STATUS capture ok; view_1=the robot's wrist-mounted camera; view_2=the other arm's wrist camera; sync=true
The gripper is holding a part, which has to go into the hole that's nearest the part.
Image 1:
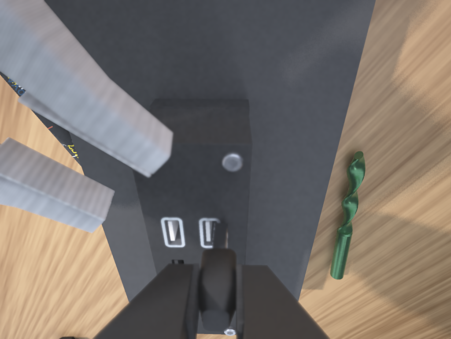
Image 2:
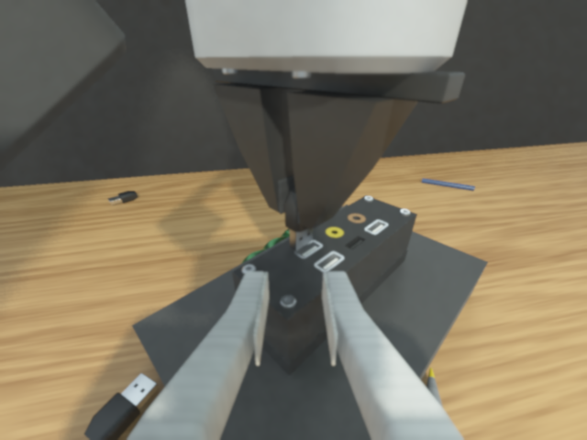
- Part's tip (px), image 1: (221, 235)
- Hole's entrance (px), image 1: (210, 233)
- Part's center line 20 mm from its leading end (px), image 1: (218, 286)
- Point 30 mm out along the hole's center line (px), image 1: (202, 317)
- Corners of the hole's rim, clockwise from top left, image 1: (202, 220), (217, 220), (217, 245), (203, 245)
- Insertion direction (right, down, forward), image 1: [0.02, -0.55, 0.83]
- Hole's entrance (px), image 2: (308, 248)
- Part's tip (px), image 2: (301, 243)
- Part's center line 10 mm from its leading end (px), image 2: (301, 227)
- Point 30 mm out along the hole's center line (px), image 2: (310, 194)
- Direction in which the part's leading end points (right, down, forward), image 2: [0.01, 0.83, 0.56]
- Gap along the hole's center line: 1.5 mm
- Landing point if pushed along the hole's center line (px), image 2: (301, 246)
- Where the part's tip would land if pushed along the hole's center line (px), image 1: (221, 231)
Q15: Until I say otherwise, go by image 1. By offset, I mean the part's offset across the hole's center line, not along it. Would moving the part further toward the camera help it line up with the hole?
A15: No
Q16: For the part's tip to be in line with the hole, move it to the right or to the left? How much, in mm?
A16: 3.9 mm left
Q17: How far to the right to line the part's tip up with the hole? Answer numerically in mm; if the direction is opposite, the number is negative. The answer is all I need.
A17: -3.9
